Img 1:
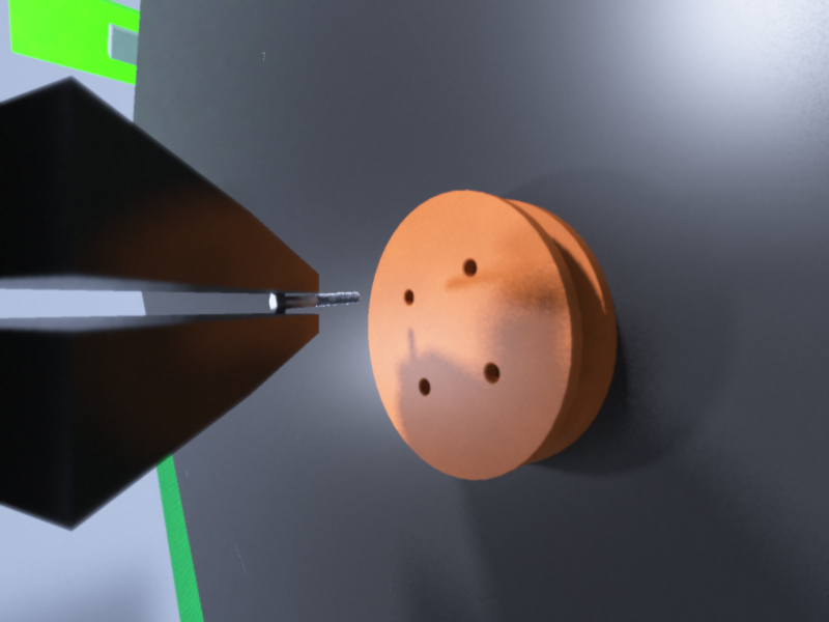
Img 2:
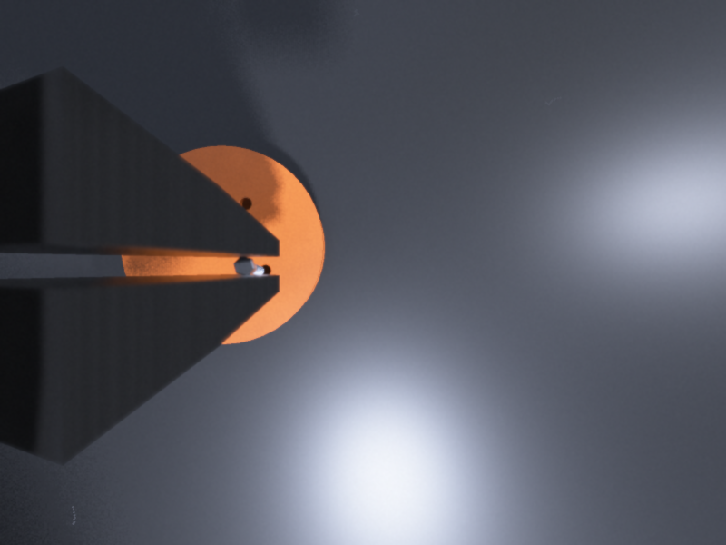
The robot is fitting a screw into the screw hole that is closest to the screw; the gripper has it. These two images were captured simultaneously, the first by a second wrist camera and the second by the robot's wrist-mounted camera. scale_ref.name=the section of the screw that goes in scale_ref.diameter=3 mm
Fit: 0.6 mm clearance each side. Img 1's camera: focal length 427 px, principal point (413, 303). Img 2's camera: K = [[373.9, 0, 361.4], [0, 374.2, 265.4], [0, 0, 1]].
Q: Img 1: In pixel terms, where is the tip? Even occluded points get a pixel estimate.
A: (357, 297)
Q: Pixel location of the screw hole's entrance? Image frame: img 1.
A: (408, 297)
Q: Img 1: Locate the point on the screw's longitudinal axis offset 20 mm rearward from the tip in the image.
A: (279, 303)
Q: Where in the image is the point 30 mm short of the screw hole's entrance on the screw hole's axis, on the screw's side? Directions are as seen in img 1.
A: (305, 296)
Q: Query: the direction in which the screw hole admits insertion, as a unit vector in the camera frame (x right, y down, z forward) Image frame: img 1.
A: [0.78, 0.00, 0.62]
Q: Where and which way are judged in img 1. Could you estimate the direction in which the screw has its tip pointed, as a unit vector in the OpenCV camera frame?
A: [0.80, -0.07, 0.60]
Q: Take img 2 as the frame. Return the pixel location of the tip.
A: (259, 270)
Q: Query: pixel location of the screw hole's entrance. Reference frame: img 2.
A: (264, 270)
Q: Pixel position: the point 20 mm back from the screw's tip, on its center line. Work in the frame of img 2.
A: (244, 266)
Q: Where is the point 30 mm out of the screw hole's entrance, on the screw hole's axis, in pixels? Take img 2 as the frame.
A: (242, 271)
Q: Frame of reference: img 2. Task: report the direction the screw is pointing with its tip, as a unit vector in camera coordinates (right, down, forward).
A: [-0.09, 0.07, 0.99]
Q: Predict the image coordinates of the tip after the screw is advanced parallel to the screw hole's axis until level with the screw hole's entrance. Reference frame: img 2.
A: (268, 270)
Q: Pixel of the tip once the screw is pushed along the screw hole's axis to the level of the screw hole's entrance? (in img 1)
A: (405, 298)
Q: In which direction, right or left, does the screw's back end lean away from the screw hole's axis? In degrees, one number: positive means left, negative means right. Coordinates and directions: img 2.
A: -2
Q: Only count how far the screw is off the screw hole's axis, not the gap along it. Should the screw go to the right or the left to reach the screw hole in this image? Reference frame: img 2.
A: The left
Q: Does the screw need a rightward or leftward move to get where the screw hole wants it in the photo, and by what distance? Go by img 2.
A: Leftward, 1 mm
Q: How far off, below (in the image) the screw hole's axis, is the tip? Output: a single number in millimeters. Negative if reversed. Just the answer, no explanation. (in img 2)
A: 0
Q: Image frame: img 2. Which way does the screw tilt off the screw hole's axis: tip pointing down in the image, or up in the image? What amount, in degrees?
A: down, 4°
